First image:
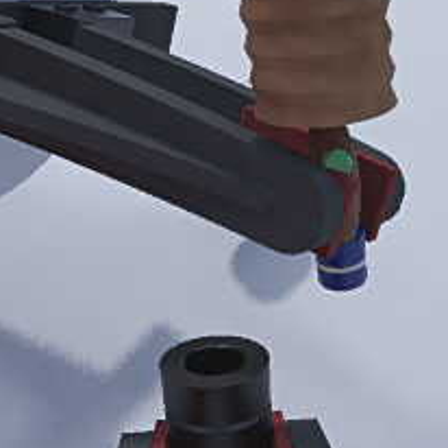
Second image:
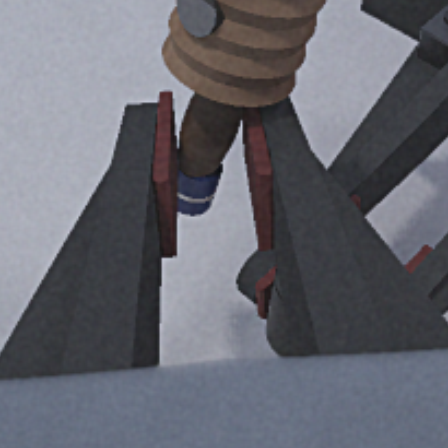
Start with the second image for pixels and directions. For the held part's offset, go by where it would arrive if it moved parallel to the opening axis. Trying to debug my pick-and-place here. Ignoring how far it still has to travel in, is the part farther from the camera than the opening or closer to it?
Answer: Farther

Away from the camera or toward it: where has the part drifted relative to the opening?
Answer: Away from it

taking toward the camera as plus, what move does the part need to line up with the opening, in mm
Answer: +3.5 mm

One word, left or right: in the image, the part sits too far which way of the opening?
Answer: left

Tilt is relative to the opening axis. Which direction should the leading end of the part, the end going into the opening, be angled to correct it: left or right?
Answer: right

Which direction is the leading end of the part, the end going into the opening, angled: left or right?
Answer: left

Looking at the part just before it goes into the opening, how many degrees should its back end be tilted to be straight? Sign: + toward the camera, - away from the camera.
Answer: +3°

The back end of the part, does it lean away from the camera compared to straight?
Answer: Yes

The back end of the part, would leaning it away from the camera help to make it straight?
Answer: No
